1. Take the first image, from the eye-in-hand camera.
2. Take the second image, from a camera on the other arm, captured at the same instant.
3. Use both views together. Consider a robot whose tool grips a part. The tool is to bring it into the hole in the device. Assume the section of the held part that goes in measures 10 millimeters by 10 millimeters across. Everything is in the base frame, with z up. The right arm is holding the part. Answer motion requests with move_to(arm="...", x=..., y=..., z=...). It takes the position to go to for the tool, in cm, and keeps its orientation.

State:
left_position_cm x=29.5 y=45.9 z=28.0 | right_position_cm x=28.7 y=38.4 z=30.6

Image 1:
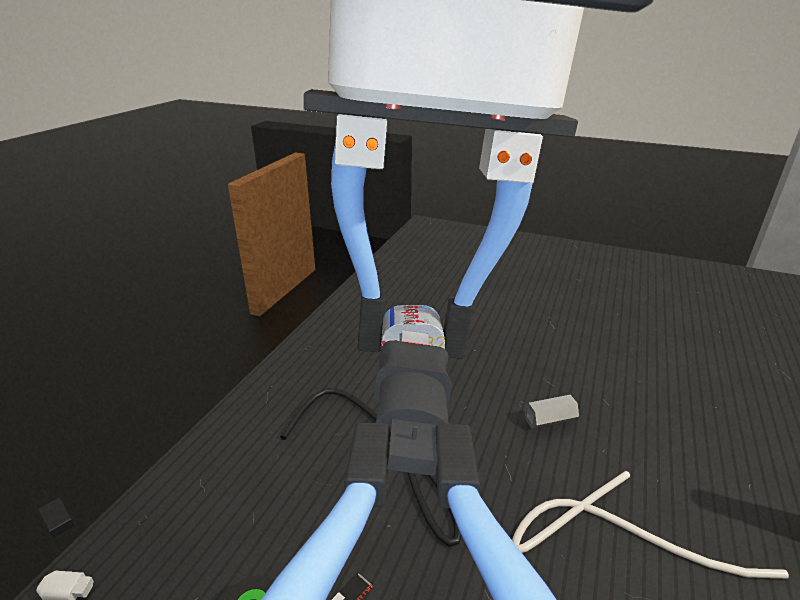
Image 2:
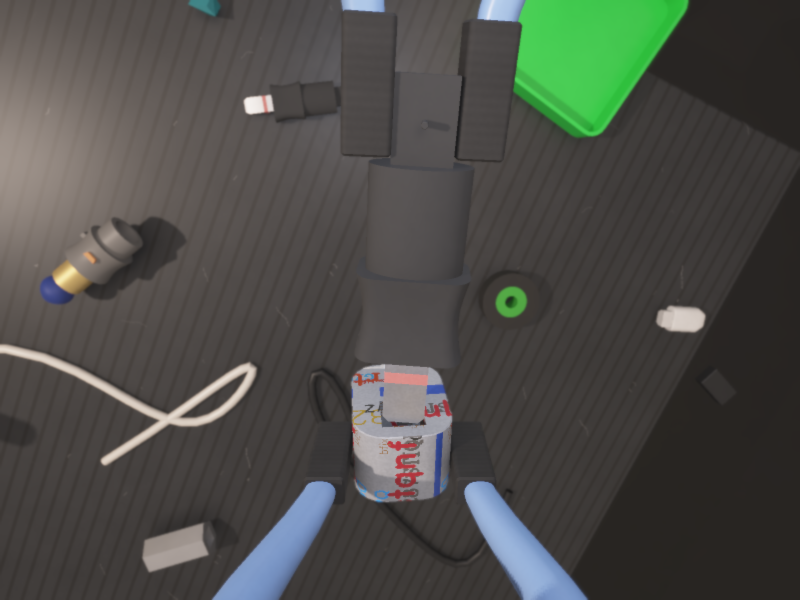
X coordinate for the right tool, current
28.7 cm
